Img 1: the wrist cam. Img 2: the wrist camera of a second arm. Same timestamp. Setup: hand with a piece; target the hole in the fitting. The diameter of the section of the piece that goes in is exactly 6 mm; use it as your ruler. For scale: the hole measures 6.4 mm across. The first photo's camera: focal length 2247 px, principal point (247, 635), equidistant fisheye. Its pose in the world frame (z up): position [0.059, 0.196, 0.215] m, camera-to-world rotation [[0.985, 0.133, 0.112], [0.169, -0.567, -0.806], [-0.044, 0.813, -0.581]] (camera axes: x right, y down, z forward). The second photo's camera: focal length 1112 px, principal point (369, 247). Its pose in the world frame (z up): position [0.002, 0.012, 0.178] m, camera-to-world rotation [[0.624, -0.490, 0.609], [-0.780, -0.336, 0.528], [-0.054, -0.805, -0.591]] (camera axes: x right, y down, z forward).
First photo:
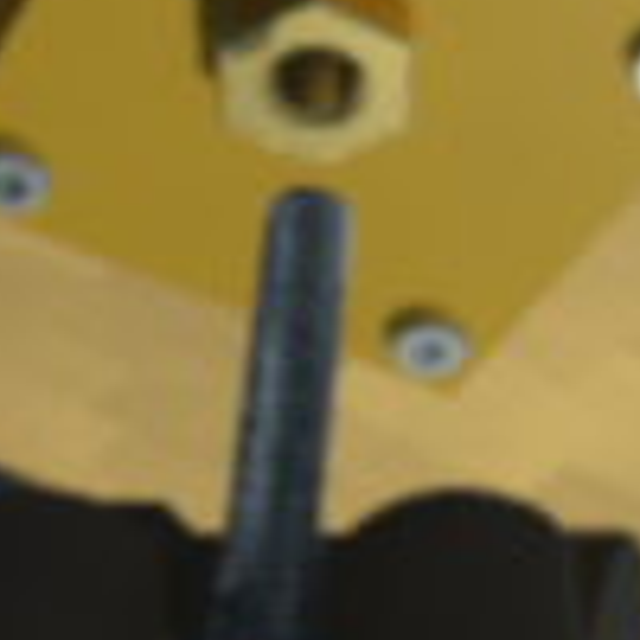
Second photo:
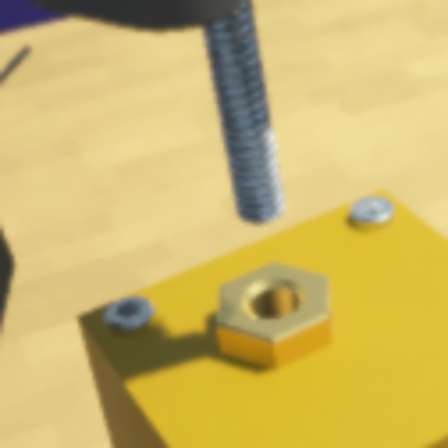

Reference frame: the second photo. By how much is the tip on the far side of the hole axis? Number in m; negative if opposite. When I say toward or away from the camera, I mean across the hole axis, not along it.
0.000

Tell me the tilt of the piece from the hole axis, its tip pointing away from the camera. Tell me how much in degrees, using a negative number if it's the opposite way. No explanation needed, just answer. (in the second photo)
3

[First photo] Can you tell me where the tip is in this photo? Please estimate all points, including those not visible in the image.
(309, 213)

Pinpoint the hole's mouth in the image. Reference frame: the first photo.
(315, 87)

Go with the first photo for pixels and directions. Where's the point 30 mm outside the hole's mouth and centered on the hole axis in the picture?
(303, 400)

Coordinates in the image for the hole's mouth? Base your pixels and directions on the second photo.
(273, 298)

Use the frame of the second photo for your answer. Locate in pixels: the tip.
(260, 211)

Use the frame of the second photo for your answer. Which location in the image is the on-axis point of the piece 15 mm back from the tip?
(242, 102)

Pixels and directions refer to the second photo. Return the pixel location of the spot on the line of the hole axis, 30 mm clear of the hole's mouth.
(244, 83)

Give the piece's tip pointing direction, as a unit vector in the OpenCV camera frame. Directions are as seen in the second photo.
[0.08, 0.77, 0.63]

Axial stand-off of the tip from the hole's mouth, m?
0.013 m

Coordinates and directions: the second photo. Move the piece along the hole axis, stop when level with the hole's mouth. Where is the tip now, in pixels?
(272, 298)

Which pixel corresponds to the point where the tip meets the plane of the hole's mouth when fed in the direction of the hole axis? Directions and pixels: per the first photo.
(314, 86)

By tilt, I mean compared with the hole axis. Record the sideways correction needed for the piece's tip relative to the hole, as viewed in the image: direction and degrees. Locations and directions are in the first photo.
Left, 3°

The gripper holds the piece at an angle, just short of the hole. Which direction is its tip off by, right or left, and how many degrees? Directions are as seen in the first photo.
Right, 3 degrees
